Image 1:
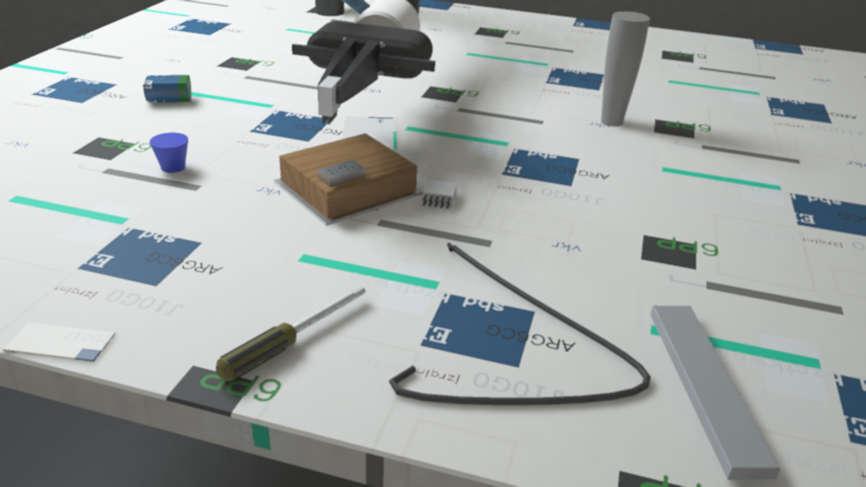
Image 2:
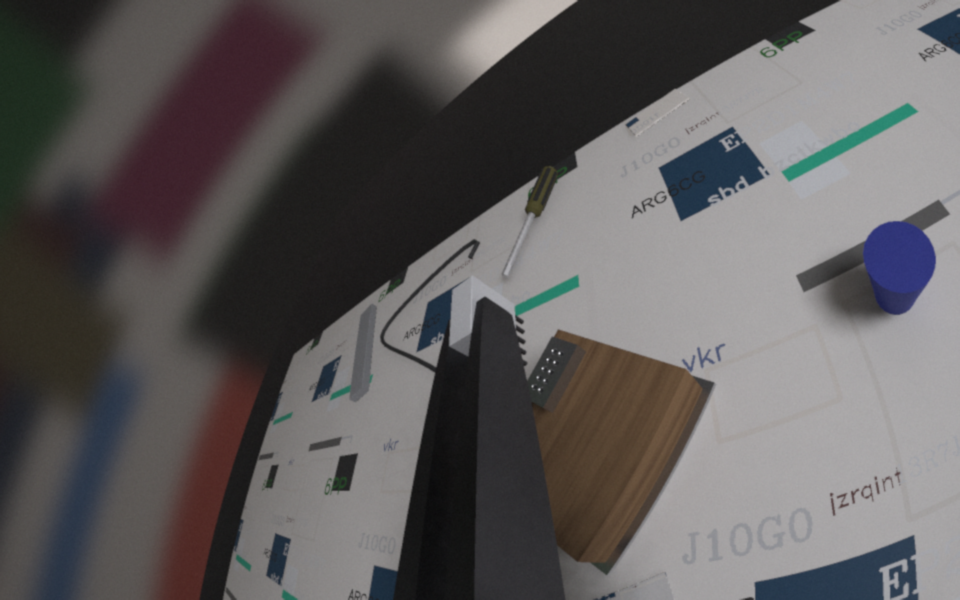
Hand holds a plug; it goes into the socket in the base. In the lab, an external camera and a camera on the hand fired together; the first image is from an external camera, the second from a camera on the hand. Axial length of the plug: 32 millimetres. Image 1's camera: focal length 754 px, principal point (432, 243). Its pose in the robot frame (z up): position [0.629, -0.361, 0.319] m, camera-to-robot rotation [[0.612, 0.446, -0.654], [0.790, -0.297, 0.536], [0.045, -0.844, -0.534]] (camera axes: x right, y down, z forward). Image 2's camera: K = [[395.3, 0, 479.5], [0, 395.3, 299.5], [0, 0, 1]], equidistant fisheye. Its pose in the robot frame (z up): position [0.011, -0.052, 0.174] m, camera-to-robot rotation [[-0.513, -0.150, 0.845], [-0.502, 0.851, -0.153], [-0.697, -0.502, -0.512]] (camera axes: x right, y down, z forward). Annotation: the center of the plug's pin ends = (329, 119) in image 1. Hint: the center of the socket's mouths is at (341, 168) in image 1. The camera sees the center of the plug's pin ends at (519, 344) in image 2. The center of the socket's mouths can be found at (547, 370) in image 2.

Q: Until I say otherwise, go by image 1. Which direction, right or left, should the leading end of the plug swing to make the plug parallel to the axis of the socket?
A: right

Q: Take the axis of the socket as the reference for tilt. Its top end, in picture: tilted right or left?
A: right

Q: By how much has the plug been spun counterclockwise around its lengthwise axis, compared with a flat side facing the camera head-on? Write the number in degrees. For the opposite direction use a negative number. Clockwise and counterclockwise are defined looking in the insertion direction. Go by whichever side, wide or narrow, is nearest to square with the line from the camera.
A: -17

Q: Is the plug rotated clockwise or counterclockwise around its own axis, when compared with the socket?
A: counterclockwise

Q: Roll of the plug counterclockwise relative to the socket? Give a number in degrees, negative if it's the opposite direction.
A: 42

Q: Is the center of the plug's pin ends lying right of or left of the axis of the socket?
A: left

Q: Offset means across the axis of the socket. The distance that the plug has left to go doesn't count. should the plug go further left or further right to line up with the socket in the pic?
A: further right

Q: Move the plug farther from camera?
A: No

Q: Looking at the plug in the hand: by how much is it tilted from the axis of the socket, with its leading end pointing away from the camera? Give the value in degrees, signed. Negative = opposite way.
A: -2
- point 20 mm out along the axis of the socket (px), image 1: (341, 146)
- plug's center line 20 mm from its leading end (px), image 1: (329, 96)
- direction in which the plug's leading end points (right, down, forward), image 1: [-0.07, 0.86, 0.50]
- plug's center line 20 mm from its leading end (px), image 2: (484, 323)
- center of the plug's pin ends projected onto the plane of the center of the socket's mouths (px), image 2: (570, 379)
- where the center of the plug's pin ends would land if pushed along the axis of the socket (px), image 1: (331, 161)
